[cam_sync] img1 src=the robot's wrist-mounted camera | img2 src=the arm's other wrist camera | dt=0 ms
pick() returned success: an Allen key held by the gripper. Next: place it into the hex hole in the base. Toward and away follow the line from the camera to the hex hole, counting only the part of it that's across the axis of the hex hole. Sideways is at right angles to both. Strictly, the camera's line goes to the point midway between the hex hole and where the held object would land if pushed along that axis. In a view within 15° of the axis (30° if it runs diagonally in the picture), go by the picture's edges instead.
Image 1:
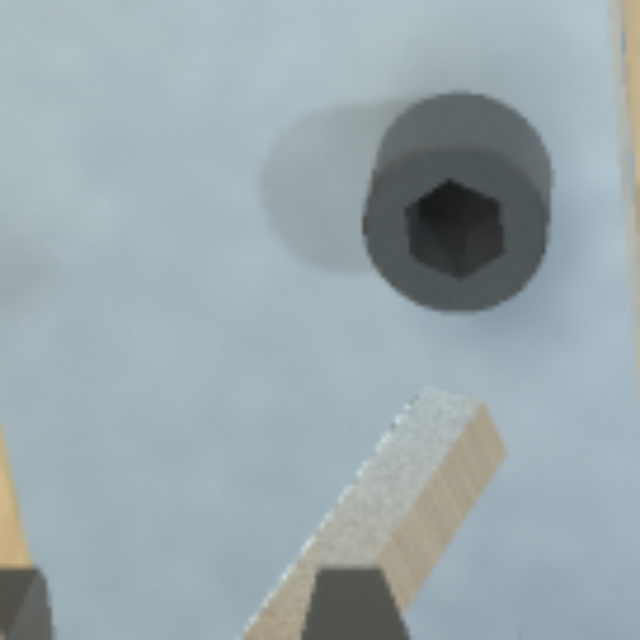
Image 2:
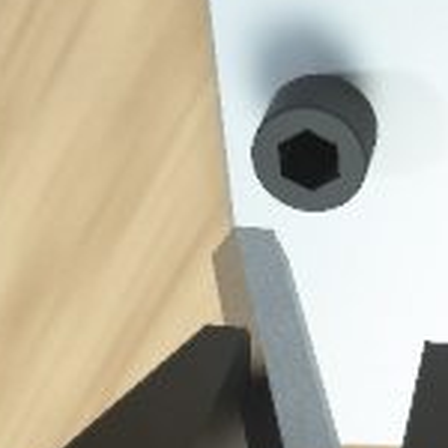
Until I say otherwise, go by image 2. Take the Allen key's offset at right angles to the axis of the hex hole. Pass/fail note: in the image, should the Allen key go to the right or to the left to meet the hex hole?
To the right

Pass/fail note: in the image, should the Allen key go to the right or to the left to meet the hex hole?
To the right

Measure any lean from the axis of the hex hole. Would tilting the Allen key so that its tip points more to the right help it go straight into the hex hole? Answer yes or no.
yes

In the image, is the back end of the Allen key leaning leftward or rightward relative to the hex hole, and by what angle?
Rightward, 14°

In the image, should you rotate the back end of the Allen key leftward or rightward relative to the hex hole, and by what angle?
Leftward, 14°

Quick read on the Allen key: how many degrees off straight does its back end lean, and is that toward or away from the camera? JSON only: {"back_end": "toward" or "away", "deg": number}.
{"back_end": "toward", "deg": 8}

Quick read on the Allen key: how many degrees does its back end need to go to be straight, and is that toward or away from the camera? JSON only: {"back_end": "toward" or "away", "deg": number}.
{"back_end": "away", "deg": 8}

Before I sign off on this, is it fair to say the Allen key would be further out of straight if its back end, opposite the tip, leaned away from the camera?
No

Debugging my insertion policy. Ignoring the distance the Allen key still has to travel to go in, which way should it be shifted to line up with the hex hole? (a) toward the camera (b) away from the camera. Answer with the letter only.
b

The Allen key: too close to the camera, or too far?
Too close

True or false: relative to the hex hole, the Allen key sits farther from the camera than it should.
False

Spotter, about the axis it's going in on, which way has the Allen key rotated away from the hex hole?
Counterclockwise

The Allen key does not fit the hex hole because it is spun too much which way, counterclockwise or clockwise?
counterclockwise
